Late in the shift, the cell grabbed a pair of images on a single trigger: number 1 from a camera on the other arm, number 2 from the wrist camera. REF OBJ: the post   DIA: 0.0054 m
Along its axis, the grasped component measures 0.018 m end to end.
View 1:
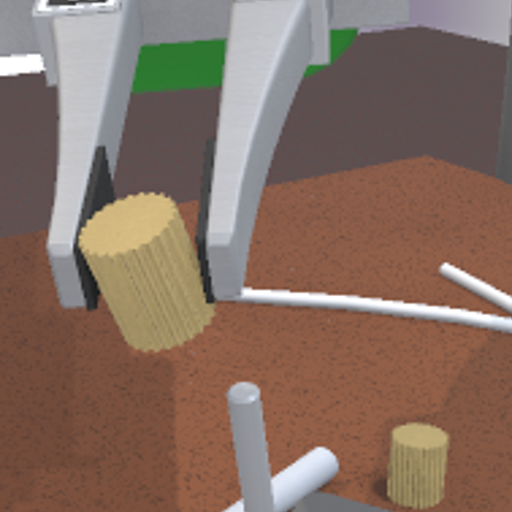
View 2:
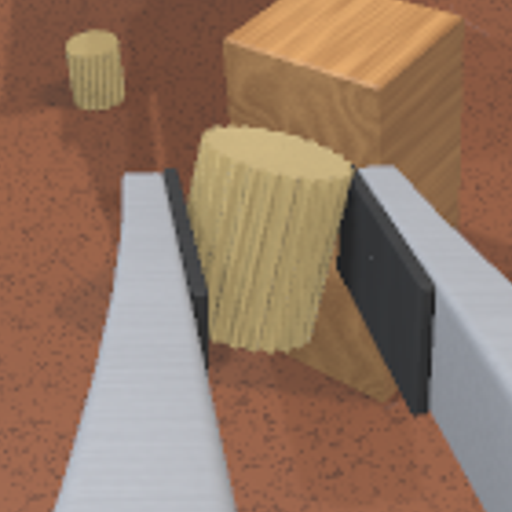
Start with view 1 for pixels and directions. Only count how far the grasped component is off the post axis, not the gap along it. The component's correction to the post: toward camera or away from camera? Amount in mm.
Toward camera, 1.3 mm.
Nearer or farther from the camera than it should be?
farther
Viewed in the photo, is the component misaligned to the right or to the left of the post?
Left
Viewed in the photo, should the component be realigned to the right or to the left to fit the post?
Right
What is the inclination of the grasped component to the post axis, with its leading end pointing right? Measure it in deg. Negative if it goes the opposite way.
11.8
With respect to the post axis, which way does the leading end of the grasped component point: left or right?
Right
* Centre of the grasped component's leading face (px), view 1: (169, 318)
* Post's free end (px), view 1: (242, 390)
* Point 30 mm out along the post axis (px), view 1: (220, 235)
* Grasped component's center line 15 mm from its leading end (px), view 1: (135, 242)
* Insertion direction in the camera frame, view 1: [0.10, 0.75, 0.65]
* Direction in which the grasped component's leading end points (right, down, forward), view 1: [0.30, 0.71, 0.64]
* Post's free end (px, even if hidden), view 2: (147, 447)
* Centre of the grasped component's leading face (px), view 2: (238, 315)
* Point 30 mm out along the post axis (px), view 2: (144, 189)
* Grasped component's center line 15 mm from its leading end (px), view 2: (269, 183)
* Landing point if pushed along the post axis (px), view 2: (236, 444)
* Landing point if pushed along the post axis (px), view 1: (183, 394)
